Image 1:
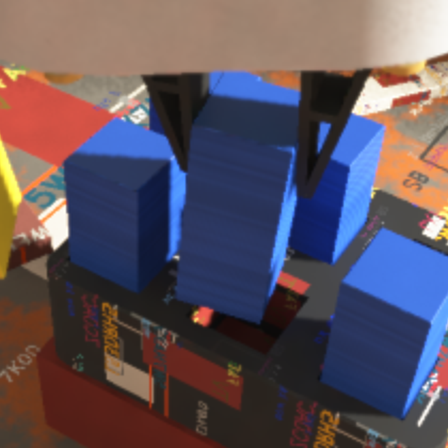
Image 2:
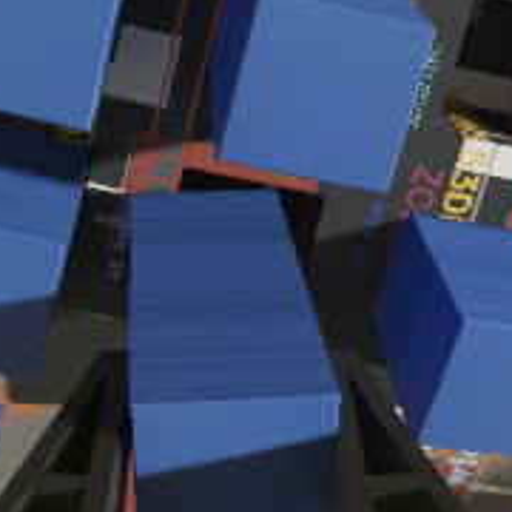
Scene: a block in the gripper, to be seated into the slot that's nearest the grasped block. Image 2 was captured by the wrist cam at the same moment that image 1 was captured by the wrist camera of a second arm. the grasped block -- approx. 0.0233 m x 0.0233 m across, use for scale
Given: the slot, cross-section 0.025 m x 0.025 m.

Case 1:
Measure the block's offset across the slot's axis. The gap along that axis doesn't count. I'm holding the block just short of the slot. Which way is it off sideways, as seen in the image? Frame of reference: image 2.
Left.
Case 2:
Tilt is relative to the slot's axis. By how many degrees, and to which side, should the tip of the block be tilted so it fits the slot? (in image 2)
2.6° to the right
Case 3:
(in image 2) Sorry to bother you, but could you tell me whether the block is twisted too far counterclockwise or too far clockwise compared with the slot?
Counterclockwise
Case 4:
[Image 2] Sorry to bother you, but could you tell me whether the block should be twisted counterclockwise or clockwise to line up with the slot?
Clockwise
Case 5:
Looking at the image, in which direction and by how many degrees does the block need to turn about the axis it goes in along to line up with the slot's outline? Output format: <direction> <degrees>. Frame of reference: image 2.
clockwise 13.6
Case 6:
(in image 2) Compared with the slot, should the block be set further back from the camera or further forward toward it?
Further back
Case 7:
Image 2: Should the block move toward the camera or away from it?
away
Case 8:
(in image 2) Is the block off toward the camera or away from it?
toward
